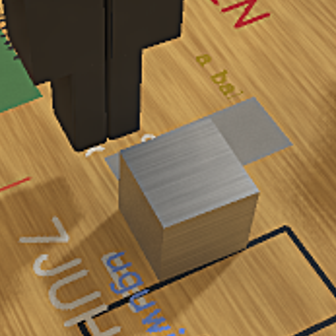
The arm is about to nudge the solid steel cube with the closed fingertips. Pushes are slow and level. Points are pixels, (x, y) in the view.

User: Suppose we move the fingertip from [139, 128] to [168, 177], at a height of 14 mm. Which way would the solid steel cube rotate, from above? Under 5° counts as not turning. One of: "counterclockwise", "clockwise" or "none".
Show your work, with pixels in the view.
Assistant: In the view, it goes mostly down.
The center of mass is at [184, 200].
The push's line passes through the center of mass.
Pushing down, through the center of mass, slides it with almost no turn.
Answer: none
